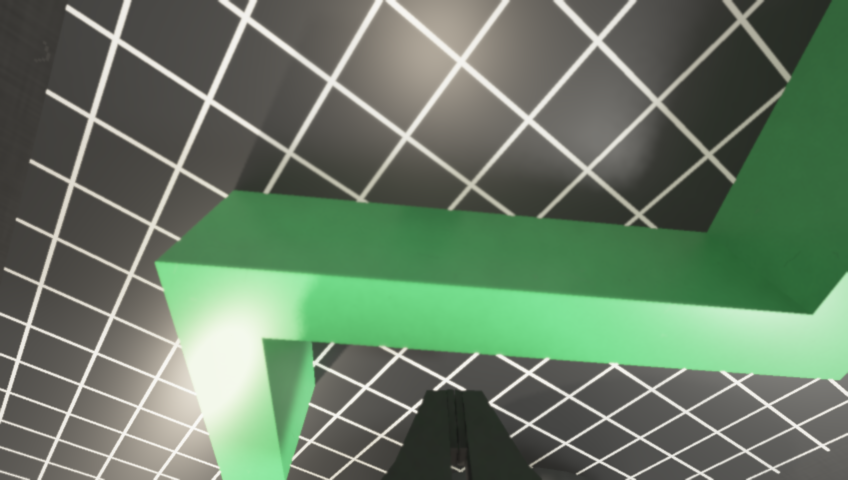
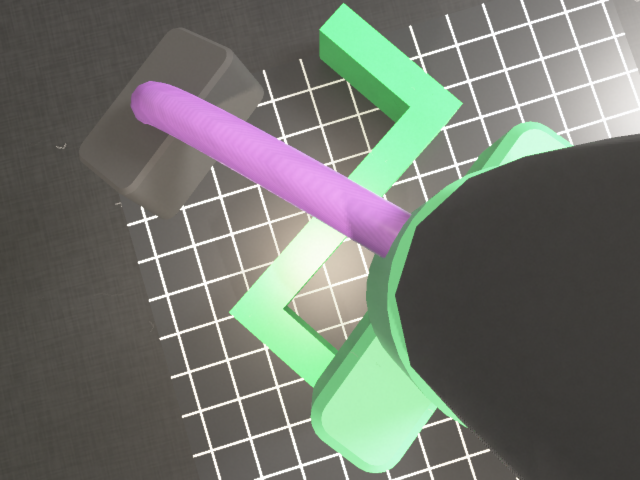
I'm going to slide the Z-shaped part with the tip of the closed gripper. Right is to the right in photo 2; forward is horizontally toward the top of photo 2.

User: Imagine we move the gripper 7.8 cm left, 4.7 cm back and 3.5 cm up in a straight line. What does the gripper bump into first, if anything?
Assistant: The Z-shaped part
